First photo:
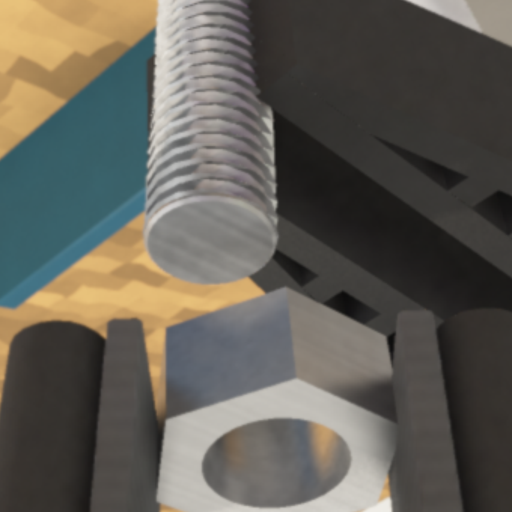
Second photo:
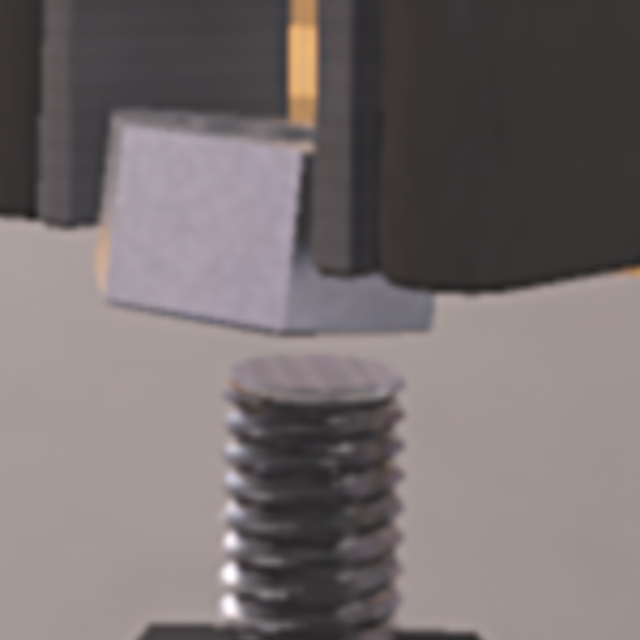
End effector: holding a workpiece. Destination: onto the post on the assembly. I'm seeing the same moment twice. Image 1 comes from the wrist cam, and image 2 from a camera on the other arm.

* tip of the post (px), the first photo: (210, 244)
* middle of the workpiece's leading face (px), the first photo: (268, 370)
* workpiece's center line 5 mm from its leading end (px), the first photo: (272, 424)
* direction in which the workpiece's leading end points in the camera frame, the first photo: [-0.06, -0.67, 0.74]
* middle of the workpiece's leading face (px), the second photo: (257, 303)
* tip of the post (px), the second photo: (314, 370)
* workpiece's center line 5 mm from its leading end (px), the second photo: (268, 201)
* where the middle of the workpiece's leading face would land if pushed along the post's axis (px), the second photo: (255, 407)
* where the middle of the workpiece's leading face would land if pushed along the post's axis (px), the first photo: (266, 317)
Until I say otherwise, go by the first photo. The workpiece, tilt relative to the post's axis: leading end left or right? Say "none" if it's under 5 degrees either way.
none
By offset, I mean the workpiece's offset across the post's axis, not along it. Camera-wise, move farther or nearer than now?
Nearer
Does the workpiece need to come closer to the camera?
Yes.
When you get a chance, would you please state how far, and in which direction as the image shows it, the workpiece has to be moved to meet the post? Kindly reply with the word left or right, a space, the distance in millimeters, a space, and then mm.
left 4.2 mm
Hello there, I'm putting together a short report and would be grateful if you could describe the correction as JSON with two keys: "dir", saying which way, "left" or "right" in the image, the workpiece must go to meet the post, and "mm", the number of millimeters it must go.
{"dir": "left", "mm": 4.2}
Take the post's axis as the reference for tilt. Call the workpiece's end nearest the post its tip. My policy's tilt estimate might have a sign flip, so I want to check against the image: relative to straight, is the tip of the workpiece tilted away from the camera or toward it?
The tip is tilted away from the camera.
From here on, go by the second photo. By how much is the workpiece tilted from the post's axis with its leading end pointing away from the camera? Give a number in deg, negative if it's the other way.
-1
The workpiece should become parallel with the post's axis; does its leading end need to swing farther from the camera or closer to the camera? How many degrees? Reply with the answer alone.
1 degree farther
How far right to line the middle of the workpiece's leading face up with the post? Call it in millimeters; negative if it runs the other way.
3.0
